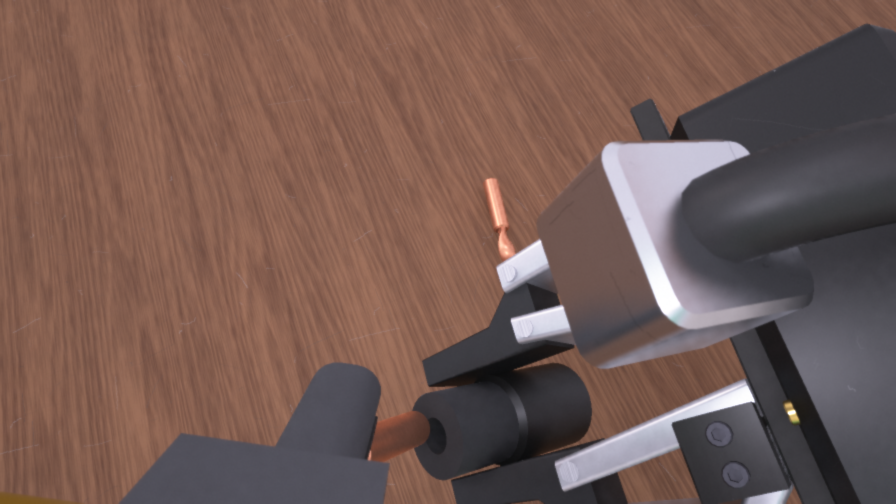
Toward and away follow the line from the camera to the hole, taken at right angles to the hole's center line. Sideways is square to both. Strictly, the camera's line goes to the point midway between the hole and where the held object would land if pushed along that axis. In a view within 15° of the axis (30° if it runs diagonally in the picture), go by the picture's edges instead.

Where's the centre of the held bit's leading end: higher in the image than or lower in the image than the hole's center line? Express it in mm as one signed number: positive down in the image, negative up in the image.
-3.2
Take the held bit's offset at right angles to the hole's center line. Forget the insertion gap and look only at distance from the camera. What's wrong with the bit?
Too far from the camera.
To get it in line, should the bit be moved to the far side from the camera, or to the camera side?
To the camera side, 5.1 mm.
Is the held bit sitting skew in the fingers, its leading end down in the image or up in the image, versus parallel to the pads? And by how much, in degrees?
Down, 14 deg
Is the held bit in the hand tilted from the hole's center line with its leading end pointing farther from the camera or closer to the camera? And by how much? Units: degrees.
Farther, 30 deg
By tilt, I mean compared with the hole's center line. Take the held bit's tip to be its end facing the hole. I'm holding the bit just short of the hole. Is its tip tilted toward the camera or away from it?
Away from the camera.
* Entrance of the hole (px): [435, 435]
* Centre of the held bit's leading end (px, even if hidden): [415, 427]
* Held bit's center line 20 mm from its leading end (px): [380, 441]
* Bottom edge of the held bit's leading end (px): [419, 441]
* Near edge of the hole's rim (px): [445, 433]
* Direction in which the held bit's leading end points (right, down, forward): [0.36, 0.11, 0.93]
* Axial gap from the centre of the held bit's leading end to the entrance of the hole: 2.0 mm
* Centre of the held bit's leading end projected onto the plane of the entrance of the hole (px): [421, 426]
